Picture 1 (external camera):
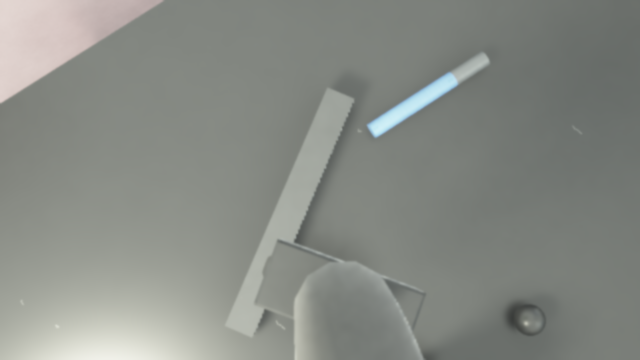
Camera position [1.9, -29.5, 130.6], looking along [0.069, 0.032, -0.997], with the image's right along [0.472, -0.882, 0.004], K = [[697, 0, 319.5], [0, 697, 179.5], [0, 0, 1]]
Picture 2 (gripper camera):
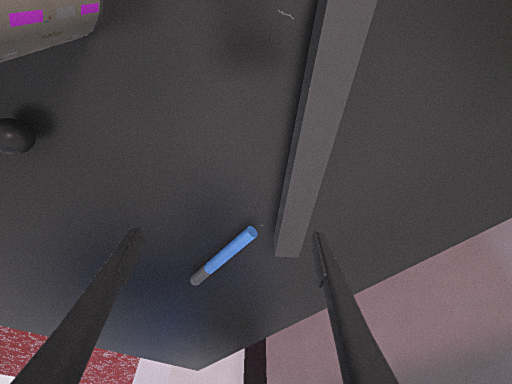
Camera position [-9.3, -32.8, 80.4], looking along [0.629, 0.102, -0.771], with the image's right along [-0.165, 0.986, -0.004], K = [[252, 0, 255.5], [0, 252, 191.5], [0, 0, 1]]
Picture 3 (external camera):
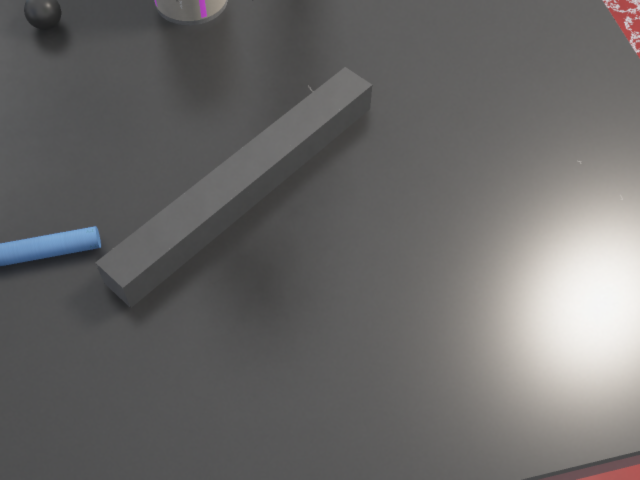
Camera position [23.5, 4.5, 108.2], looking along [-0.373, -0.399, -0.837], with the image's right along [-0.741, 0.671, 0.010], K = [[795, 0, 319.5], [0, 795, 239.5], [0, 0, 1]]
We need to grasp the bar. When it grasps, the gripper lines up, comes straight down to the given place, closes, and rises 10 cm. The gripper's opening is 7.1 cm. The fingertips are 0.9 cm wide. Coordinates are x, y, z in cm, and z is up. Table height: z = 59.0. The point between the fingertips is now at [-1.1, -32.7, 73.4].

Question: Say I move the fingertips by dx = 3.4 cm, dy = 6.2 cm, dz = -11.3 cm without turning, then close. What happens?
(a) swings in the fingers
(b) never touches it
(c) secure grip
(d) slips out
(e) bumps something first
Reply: b
